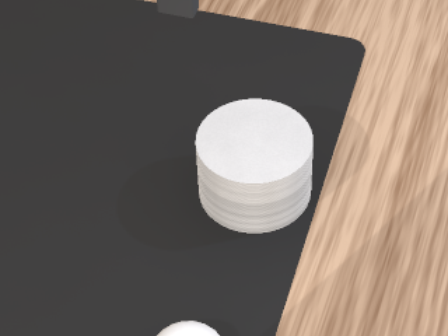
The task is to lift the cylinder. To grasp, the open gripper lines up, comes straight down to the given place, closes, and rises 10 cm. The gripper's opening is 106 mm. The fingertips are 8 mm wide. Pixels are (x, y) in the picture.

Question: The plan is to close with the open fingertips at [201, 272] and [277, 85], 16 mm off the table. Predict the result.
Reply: It's held firmly, and lifts cleanly.
